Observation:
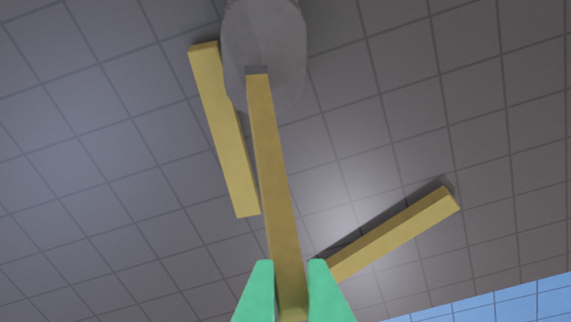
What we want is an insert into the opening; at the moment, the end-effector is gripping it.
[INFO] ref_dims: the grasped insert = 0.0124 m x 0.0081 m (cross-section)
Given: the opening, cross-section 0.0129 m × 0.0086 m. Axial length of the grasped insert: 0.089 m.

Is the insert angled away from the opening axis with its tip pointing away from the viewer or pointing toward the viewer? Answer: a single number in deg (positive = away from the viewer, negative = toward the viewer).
-21
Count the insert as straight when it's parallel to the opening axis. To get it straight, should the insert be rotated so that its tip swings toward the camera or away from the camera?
Away from the camera
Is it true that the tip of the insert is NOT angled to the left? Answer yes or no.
no
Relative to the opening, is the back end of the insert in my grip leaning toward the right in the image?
Yes
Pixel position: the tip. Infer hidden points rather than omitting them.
x=256, y=85
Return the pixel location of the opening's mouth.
x=256, y=80
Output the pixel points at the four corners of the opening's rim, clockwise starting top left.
x=244, y=65, x=267, y=64, x=267, y=95, x=246, y=96
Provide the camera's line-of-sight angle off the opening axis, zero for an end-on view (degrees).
23
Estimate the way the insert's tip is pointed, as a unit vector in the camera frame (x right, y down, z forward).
[-0.15, -0.79, 0.59]
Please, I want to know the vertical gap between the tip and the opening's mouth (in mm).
4.6
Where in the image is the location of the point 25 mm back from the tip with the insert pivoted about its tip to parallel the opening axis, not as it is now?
x=256, y=115
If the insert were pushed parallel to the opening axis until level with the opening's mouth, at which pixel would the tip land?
x=256, y=80
